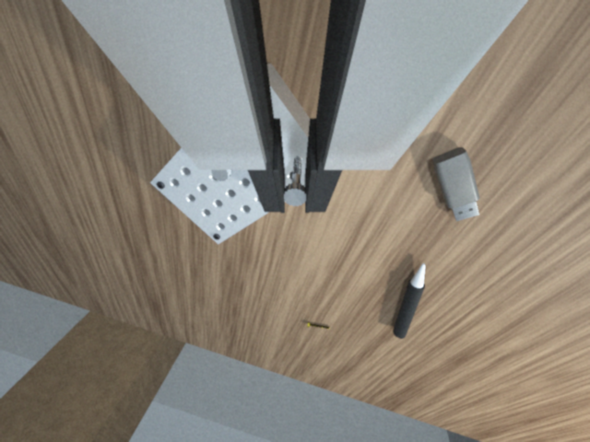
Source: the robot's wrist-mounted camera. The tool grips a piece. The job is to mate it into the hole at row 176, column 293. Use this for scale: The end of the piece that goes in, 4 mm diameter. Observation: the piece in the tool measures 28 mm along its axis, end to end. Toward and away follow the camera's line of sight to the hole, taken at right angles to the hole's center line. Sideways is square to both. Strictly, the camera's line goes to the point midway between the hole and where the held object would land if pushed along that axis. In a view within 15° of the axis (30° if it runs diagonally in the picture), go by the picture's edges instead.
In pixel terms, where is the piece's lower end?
(298, 159)

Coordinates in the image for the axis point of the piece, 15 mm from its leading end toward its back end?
(296, 177)

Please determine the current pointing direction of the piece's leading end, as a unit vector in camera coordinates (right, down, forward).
[0.05, -0.73, 0.68]

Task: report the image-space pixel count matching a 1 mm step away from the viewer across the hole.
1.6

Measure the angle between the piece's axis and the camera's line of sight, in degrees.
32

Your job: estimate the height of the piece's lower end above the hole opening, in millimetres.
7.1

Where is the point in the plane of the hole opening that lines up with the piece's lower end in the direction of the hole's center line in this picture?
(300, 154)

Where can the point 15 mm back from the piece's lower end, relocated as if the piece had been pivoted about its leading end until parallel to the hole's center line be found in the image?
(291, 171)

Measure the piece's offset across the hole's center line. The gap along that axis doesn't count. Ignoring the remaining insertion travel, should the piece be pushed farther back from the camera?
Yes.

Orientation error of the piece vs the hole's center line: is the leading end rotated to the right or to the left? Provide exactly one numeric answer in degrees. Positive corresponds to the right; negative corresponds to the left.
-12

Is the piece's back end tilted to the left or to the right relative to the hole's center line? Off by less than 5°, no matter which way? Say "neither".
Right

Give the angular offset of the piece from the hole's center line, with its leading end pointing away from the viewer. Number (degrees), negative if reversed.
-7

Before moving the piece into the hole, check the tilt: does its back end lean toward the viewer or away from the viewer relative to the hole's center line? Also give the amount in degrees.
7° away
